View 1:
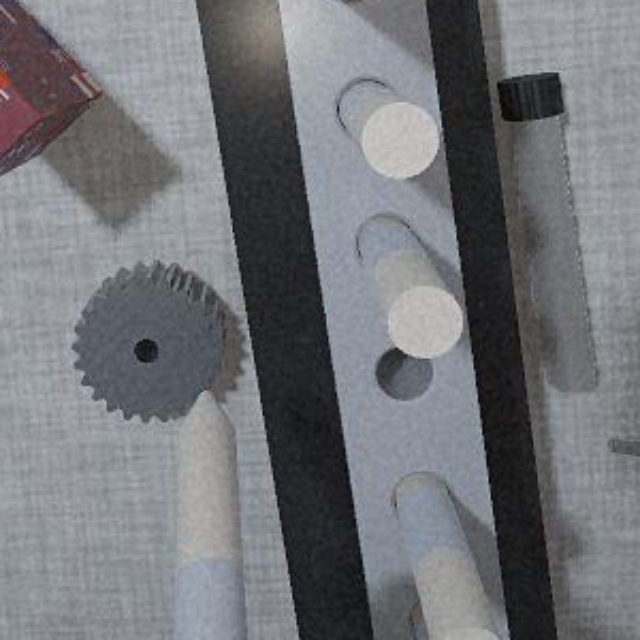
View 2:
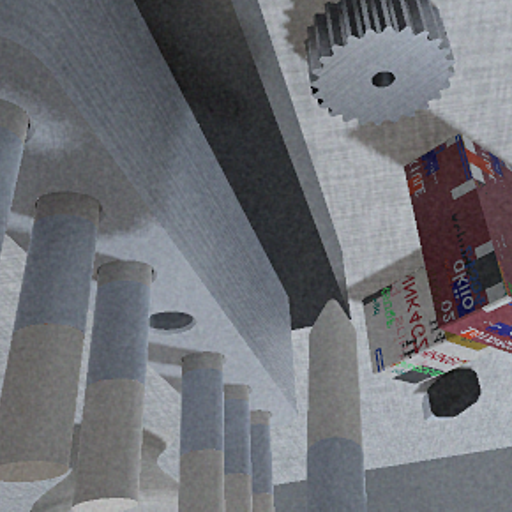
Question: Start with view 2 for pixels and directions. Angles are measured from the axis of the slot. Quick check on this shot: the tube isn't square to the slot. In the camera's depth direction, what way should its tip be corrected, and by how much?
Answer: Toward the camera, 20.6°

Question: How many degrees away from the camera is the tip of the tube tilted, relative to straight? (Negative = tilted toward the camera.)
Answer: 20.6°

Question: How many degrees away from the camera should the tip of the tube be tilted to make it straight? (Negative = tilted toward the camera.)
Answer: -20.6°

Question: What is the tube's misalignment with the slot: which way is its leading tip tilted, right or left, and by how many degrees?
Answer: Right, 6.7 degrees

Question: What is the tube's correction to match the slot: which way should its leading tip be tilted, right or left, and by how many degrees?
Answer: Left, 6.7 degrees

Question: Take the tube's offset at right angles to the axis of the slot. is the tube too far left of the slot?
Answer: no

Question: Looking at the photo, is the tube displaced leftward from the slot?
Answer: No

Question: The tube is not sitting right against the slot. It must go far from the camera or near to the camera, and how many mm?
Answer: Far from the camera, by 6.8 mm.

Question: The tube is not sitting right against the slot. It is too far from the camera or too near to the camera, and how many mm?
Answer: Too near to the camera, by 6.8 mm.
